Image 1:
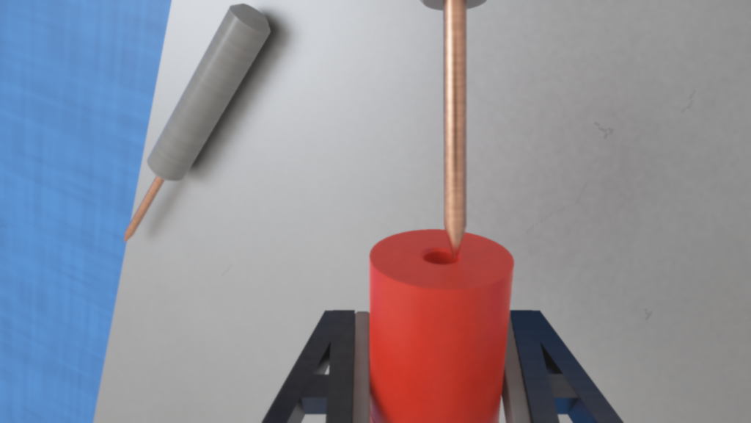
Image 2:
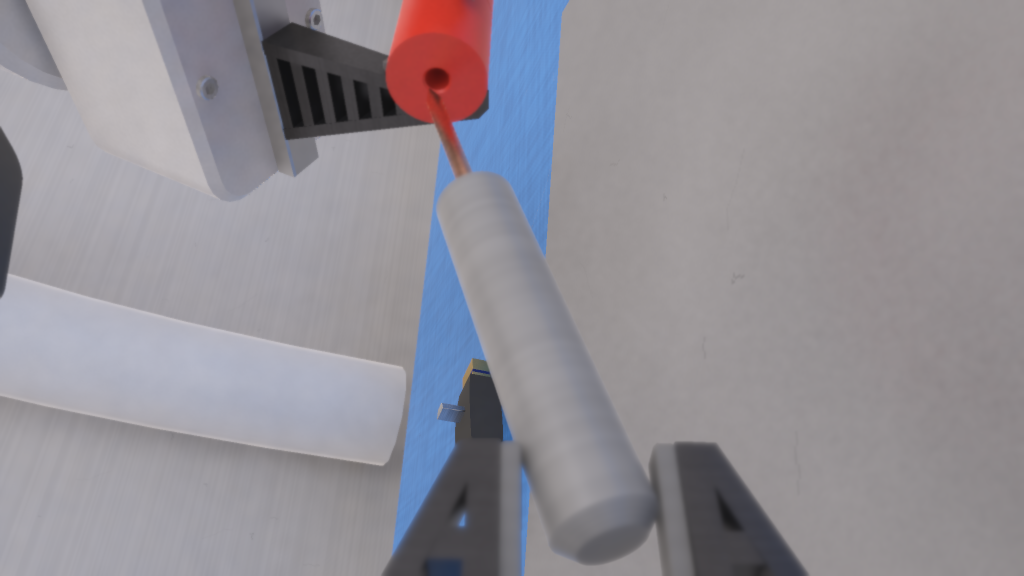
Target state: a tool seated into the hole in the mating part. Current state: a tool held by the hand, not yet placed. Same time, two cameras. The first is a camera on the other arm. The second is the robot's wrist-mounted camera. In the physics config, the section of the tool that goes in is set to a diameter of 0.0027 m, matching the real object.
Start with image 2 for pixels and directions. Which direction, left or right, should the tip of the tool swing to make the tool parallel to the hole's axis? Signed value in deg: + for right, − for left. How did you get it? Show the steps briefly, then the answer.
Tip at [429, 89]
50 mm back along its center line: [509, 288]
If it were straight, that would be at [393, 301]
The difference has a component of 111.5 px right
At about 7.84 px/mm, that's 111.5 / 7.84 = 14.2 mm
Its tail end leans asin(14.2 / 50) = 16° that way, so its tip points left
Final answer: 16

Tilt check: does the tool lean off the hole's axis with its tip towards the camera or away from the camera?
Away

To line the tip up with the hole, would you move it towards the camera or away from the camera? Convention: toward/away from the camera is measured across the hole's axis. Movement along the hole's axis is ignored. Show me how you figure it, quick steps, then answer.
Image 2: tip at [429, 89], hole at [437, 80]
Image 1: tip at [455, 259], hole at [440, 255]
Let g be the gap along the axis, d the offset away from image 2's camera, and s the offset to the right in image 2
s ≈ -1.1 mm
In image 2 it looks 1.7 mm out along the axis: 0.52 g + 0.85 d + 0.01 s = 1.7
In image 1 it looks -0.3 mm out along the axis: 0.91 g - 0.03 d + 0.41 s = -0.3
Solving: g = 0.2 mm, d = 1.9 mm
Final answer: Towards

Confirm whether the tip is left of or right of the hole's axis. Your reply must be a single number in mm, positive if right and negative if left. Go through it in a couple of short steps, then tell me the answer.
Tip at [429, 89], hole at [437, 80]
Gap along the axis ≈ 0.2 mm
Pushed straight in, it lands at [429, 88]
Its miss has a component of 6.2 px left
Scale that way ≈ 5.85 px/mm
Offset = 6.2 / 5.85 = 1.1 mm
Final answer: -1.1
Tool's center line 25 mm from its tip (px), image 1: [454, 47]
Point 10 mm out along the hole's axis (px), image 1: [444, 177]
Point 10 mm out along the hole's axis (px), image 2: [431, 112]
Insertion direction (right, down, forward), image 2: [0.01, -0.72, 0.69]
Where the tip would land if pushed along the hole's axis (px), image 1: [455, 260]

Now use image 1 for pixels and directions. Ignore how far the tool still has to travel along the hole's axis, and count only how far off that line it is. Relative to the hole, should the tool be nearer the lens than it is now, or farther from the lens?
Farther

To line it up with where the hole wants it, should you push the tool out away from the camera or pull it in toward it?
Push out
